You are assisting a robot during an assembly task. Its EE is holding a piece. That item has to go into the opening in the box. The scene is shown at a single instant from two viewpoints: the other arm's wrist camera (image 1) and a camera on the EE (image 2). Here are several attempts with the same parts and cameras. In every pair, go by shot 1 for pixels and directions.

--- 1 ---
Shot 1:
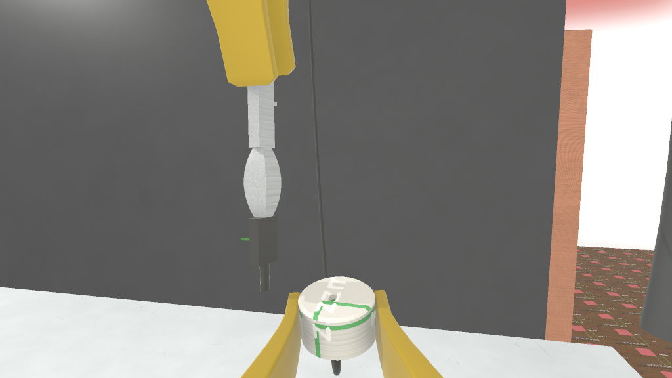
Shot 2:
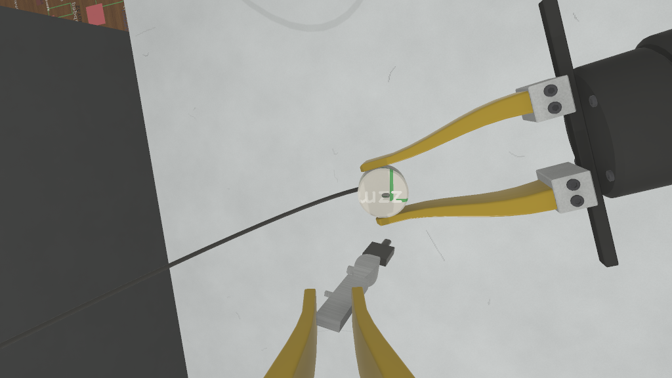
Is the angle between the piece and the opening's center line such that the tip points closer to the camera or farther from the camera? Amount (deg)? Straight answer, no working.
closer, 16 degrees
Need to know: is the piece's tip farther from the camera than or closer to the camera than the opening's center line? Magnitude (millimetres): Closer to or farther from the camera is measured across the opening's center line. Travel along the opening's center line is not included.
farther, 9.3 mm
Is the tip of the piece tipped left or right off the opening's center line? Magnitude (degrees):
left, 5 degrees
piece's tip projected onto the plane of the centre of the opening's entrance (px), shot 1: (265, 291)

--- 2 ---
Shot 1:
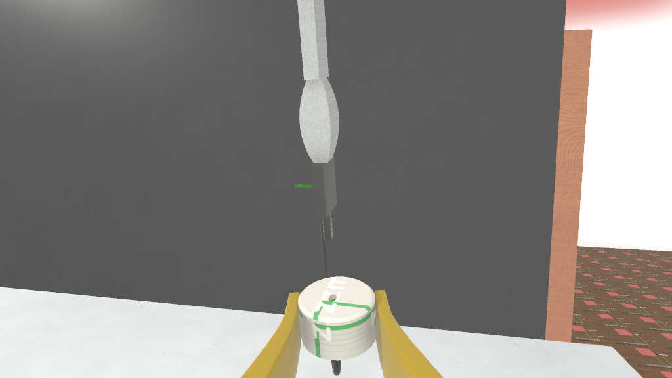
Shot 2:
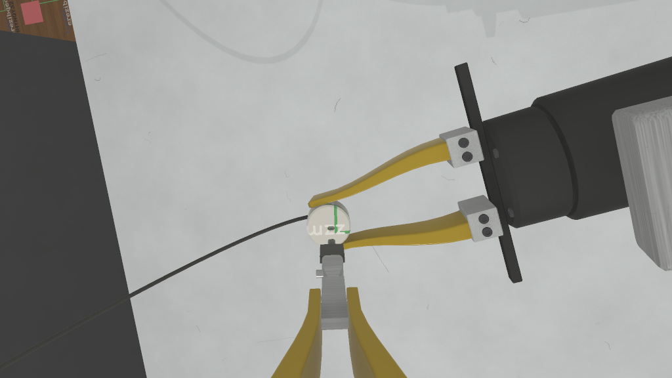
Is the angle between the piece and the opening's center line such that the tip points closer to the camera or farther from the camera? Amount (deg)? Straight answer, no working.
0 degrees
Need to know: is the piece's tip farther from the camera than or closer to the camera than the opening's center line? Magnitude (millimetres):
0.0 mm
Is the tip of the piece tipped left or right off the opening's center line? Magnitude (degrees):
0 degrees
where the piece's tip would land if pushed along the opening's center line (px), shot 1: (332, 297)
